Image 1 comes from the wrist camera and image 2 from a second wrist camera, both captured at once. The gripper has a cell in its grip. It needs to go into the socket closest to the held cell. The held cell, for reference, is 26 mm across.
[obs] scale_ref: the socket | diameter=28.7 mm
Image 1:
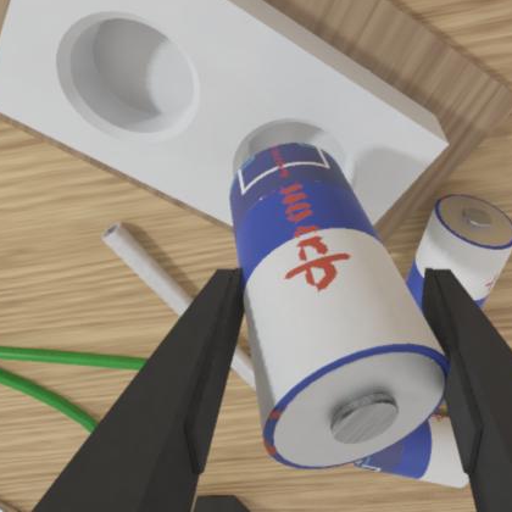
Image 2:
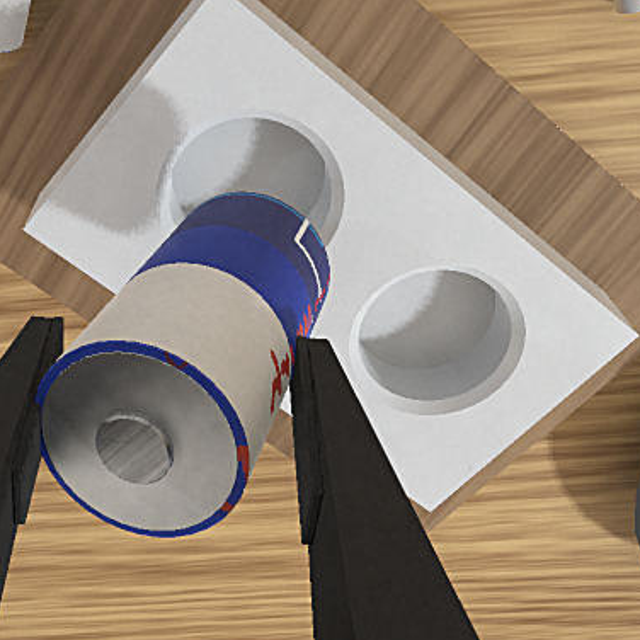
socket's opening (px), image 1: (295, 174)
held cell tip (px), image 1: (288, 192)
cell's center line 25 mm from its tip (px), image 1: (315, 273)
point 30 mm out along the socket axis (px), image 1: (283, 255)
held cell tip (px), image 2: (250, 267)
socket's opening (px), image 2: (249, 200)
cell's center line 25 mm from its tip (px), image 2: (203, 340)
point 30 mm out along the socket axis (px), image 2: (255, 281)
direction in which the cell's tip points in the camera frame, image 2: [0.29, -0.37, 0.88]
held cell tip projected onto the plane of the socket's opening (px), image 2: (247, 227)
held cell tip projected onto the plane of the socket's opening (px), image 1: (293, 157)

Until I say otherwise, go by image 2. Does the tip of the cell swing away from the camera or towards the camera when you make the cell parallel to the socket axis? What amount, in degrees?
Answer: 4 degrees towards

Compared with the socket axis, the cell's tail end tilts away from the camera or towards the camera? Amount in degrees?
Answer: 4 degrees towards

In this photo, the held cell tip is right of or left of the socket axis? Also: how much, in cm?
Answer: 0.07 cm left

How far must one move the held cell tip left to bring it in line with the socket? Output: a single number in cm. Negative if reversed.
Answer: -0.07

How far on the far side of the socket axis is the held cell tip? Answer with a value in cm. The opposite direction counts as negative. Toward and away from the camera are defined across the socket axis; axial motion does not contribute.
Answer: 0.52

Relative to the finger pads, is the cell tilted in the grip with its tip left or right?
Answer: right

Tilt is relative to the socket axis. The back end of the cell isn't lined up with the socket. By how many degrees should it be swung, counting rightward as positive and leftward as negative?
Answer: +16°
